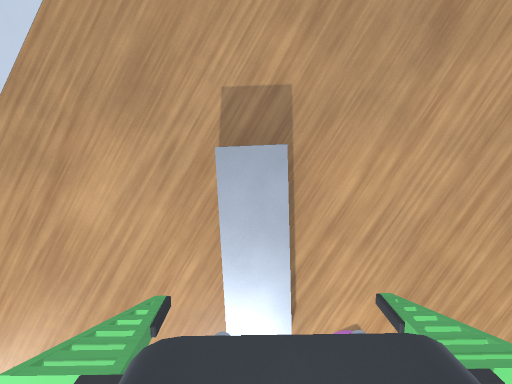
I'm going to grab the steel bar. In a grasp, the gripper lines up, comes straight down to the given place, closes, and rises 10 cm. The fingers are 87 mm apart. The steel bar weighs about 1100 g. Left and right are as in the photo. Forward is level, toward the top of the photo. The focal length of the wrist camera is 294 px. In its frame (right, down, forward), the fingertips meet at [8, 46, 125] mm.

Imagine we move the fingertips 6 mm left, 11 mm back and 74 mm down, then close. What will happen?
It's held firmly, and lifts cleanly.

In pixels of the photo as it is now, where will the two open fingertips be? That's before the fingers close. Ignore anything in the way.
[192, 257] and [319, 256]
